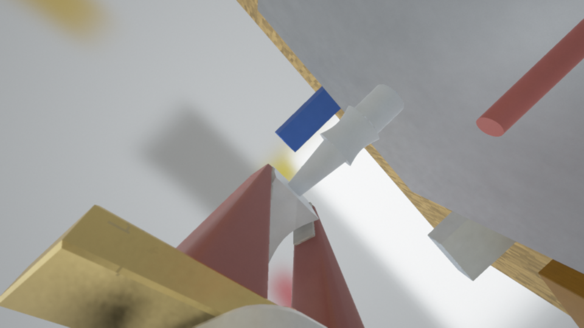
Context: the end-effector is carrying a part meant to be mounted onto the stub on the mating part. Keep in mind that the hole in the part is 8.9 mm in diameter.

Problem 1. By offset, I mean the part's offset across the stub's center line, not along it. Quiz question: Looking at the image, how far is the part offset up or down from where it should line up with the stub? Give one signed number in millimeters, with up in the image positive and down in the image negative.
+29.5 mm

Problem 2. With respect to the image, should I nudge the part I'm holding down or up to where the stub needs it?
down

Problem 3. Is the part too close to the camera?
No.
